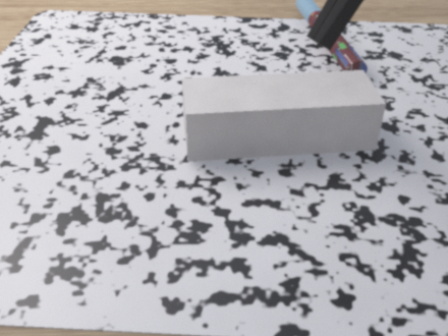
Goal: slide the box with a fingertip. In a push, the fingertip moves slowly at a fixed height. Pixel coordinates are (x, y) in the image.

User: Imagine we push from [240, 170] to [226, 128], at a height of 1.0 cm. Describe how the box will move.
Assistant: It slides, and turns clockwise by about 30° (seen from above).

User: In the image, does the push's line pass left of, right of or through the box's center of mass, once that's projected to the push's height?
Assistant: Left of it

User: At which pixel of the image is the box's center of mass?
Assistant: [278, 114]

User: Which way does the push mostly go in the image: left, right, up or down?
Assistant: up
